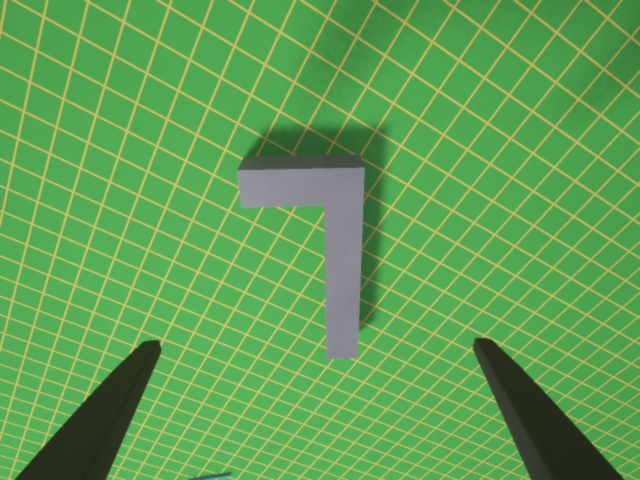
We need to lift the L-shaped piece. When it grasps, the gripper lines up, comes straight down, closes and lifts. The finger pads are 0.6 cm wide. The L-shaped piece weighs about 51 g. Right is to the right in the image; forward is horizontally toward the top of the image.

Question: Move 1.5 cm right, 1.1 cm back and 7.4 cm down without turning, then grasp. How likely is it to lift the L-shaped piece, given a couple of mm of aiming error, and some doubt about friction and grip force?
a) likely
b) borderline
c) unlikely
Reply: a

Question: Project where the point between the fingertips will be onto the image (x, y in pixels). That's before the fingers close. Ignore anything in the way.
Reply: (346, 258)
